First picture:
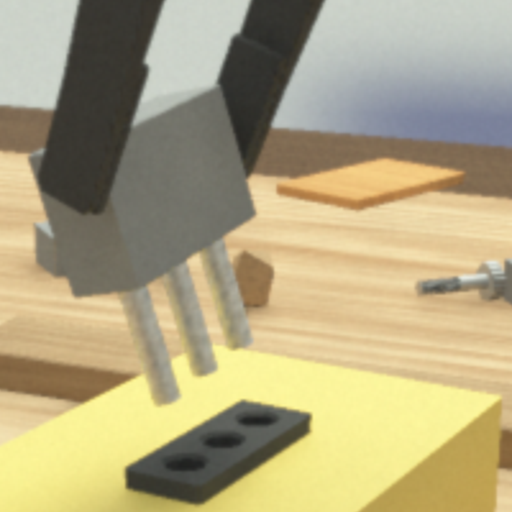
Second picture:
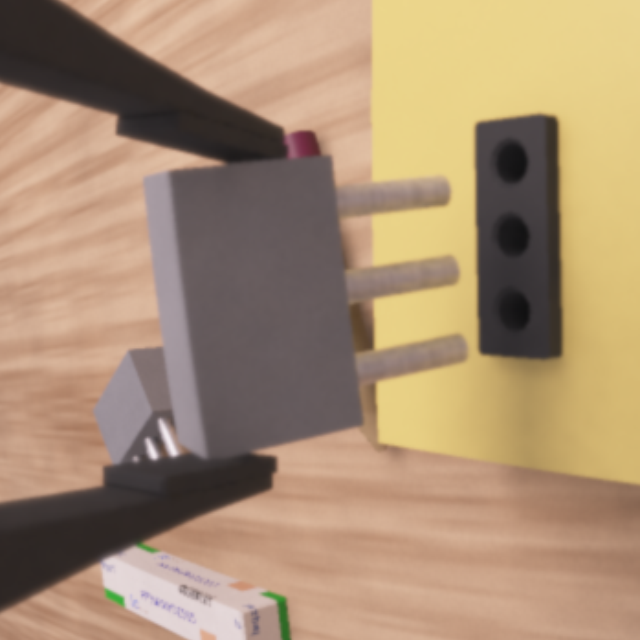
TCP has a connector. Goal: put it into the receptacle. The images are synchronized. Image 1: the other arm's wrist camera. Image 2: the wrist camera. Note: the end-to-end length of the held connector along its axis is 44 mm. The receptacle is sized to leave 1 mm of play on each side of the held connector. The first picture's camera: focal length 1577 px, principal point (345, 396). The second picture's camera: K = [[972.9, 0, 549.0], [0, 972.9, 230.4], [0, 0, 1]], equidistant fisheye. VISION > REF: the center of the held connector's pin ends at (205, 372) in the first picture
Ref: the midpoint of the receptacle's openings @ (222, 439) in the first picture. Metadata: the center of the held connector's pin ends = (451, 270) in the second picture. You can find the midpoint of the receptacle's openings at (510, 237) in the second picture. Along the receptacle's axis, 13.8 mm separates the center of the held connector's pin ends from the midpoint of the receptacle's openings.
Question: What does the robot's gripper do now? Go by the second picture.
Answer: Tilt the connector's rear end 6° up in the image and 15° toward the camera, pivoting on its leading end. Move the connector 4.9 mm up in the image. Then push it straight in.
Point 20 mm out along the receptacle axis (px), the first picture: (221, 329)
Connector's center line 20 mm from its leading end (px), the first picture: (171, 259)
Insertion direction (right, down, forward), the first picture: [-0.02, 0.94, 0.34]
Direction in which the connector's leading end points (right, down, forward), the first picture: [0.25, 0.91, 0.31]
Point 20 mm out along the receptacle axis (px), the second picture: (422, 237)
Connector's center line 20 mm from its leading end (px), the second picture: (332, 289)
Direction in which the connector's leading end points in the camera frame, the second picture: [0.78, -0.12, 0.61]
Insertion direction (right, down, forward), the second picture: [0.61, 0.00, 0.79]
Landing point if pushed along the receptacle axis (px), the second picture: (509, 267)
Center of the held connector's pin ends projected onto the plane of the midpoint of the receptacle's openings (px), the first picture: (206, 448)

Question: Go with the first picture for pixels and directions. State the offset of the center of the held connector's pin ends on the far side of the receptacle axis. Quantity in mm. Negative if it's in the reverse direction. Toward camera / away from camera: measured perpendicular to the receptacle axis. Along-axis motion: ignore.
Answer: -4.1

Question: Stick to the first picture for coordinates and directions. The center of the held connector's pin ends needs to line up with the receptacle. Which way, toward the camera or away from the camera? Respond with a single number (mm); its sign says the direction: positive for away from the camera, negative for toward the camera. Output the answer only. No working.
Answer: 4.1
